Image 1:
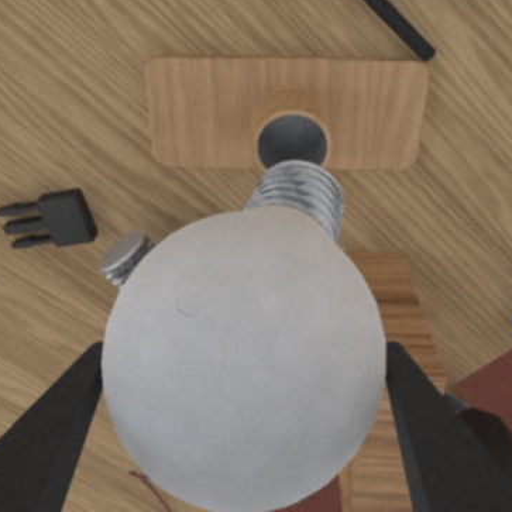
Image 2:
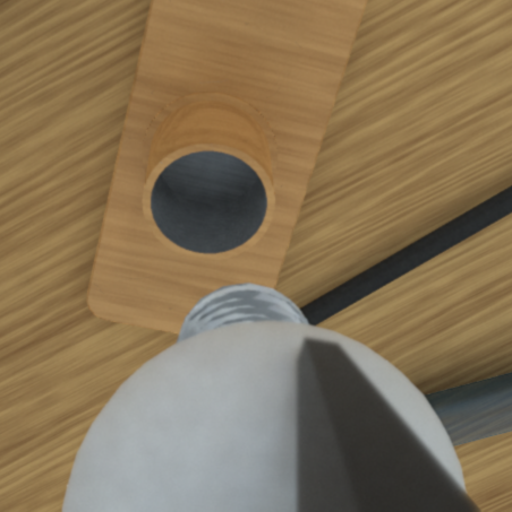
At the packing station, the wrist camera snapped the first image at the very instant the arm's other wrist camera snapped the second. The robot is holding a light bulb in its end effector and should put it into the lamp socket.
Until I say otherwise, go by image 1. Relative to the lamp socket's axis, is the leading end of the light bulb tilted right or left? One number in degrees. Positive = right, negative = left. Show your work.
Leading end at (300,197)
50 mm back along its center line: (256,321)
If it were straight, that would be at (310,321)
The difference has a component of 54.4 px left
At about 4.99 px/mm, that's 54.4 / 4.99 = 10.9 mm
Its tail end leans asin(10.9 / 50) = 13° that way, so its leading end points right
Final answer: 13

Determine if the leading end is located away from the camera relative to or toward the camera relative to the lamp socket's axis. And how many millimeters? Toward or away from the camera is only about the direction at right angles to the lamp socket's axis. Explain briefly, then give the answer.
Image 1: leading end at (300,197), lamp socket at (292,147)
Image 2: leading end at (244,345), lamp socket at (209,203)
Let g be the gap along the axis, d the offset away from image 1's camera, and s the offset to the right in image 1
s ≈ 1.5 mm
In image 1 it looks 14.5 mm out along the axis: 0.4 g + 0.91 d - 0.01 s = 14.5
In image 2 it looks 26.4 mm out along the axis: 0.46 g - 0.11 d + 0.88 s = 26.4
Solving: g = 52.8 mm, d = -7.3 mm
Final answer: toward, 7.3 mm

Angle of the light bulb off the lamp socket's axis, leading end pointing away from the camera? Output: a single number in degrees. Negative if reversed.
0
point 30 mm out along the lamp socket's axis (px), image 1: (294,183)
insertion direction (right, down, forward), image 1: [0.00, -0.44, 0.90]
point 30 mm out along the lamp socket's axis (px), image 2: (207,270)
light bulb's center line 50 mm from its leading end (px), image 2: (263,491)
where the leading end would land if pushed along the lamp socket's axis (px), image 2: (239,213)
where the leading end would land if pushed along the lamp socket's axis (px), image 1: (294,129)
